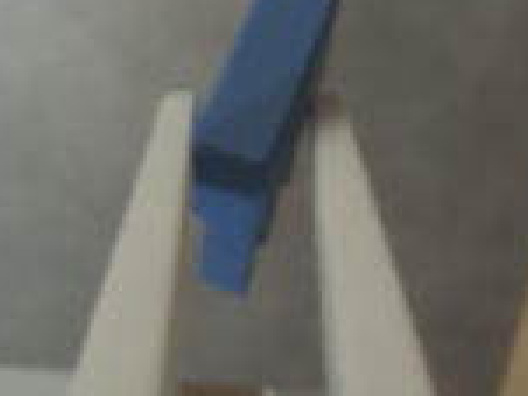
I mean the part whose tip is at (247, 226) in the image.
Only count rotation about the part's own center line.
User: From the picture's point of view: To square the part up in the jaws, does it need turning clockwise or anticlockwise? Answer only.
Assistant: Anticlockwise
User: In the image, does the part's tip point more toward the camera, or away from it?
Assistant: Away
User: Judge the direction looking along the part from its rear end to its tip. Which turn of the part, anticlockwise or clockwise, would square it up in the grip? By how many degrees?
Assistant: 20.5° anticlockwise
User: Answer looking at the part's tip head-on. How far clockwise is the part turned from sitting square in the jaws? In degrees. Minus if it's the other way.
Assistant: -20.5
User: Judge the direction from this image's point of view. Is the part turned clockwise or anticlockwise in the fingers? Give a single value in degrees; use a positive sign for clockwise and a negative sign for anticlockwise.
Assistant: +20.5
